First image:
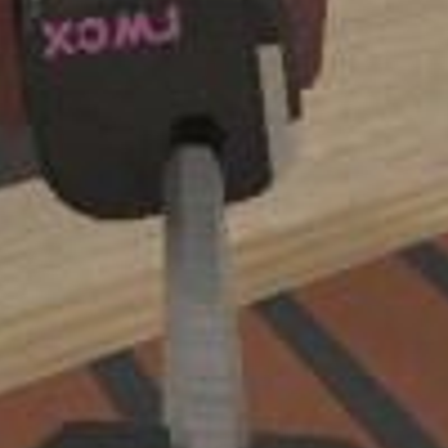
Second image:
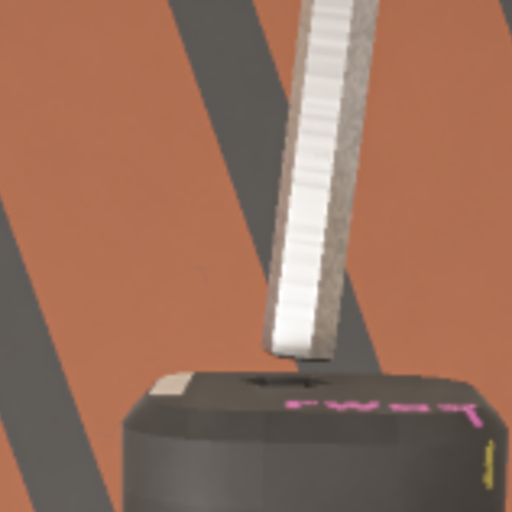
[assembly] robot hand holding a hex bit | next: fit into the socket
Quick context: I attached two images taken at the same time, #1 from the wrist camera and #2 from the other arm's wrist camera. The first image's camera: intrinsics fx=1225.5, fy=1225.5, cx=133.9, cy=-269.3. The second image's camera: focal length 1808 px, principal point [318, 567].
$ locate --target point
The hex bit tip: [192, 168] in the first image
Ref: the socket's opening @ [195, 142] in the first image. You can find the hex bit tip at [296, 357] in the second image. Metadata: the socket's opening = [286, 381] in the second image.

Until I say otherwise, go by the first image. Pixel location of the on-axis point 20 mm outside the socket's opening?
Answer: [228, 250]
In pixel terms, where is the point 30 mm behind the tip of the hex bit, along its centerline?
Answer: [202, 364]
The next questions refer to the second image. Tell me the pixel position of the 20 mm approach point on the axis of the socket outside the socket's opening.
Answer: [291, 90]
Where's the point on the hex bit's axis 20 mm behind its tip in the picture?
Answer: [331, 70]
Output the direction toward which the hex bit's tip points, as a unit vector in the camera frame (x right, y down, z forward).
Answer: [-0.12, 0.97, 0.23]
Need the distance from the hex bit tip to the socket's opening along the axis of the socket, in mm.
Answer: 2 mm
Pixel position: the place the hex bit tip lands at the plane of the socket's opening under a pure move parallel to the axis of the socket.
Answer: [296, 378]
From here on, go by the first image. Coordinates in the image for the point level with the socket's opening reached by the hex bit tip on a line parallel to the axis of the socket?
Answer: [190, 161]
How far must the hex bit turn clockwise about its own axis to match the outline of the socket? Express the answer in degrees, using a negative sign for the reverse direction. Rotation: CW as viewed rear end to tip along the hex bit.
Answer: -11
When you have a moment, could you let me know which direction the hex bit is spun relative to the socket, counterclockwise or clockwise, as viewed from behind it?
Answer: Clockwise
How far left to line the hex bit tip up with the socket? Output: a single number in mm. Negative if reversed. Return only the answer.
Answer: -1
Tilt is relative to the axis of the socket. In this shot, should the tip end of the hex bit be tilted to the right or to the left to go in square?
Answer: It should be tilted to the left.
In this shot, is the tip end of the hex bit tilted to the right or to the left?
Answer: It's tilted to the right.
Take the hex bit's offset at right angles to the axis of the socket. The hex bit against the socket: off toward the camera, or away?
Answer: away
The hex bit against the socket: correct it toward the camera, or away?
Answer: toward the camera
